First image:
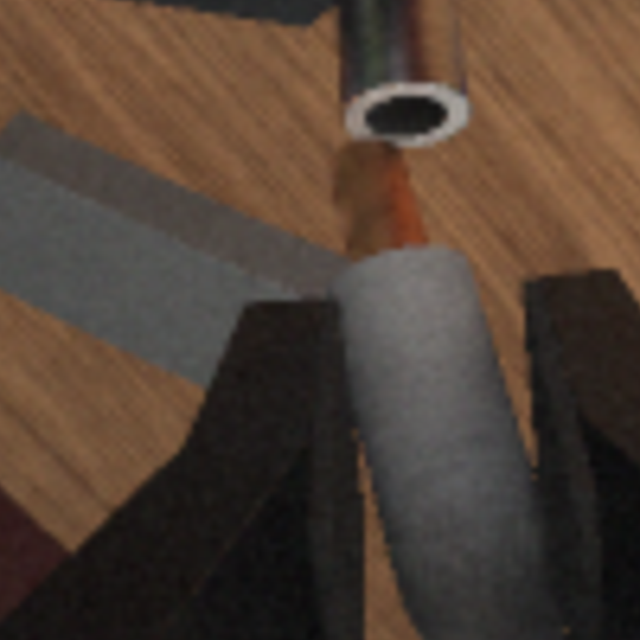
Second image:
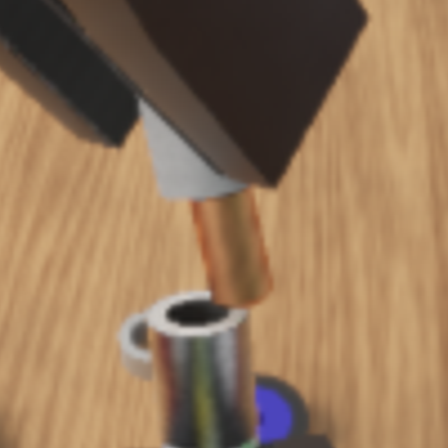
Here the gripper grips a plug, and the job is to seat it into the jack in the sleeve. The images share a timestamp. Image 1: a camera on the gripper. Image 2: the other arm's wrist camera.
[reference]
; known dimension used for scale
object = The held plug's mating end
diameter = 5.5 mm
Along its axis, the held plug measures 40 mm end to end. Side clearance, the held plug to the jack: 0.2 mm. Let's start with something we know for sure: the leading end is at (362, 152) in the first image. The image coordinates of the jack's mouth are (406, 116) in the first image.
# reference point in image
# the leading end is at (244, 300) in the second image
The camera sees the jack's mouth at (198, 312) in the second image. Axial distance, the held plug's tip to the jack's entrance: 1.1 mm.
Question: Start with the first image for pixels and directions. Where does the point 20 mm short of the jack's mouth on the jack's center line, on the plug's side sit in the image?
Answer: (431, 380)
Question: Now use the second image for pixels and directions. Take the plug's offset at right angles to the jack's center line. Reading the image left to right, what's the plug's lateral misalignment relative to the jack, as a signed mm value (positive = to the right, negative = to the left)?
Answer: +4.1 mm
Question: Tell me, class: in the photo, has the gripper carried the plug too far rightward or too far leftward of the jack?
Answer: It has carried it too far rightward.
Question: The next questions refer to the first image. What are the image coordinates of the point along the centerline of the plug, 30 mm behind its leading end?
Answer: (469, 542)
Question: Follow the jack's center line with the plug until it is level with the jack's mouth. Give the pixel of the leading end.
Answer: (361, 138)
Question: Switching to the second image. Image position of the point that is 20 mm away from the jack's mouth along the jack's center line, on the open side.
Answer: (179, 91)
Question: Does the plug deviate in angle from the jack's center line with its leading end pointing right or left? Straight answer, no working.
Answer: Right
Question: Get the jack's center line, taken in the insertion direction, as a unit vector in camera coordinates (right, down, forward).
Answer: [0.07, 0.98, 0.17]
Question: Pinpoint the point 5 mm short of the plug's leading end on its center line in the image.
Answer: (232, 247)
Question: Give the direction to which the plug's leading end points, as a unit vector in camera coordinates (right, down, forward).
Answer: [0.21, 0.97, 0.09]
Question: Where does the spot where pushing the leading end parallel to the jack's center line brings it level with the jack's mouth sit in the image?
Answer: (245, 312)
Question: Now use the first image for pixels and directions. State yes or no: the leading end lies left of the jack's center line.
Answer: Yes
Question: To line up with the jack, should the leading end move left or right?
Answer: Right
